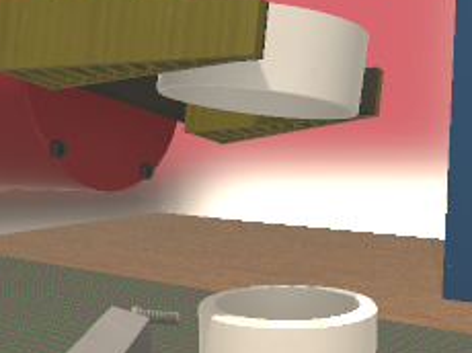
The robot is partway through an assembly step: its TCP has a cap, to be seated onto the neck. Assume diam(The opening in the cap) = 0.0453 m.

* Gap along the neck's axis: 48 mm
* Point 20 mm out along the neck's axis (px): [287, 221]
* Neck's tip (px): [286, 302]
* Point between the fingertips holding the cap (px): [326, 63]
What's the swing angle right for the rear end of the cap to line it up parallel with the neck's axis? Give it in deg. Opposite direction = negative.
-7
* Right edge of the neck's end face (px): [372, 302]
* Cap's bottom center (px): [257, 103]
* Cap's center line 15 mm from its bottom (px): [265, 39]
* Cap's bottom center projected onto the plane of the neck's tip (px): [258, 298]
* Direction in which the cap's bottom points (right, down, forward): [-0.12, 0.99, 0.11]
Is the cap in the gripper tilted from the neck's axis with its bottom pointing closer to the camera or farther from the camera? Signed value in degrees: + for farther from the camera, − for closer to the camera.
-6
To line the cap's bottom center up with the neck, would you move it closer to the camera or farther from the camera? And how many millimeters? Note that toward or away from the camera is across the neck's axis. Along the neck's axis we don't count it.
Hard to tell from this view: probably between 10 mm closer and 0 mm. I'd look again from closer, or from another side.
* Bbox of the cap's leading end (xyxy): [156, 85, 358, 119]
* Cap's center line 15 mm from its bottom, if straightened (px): [257, 38]
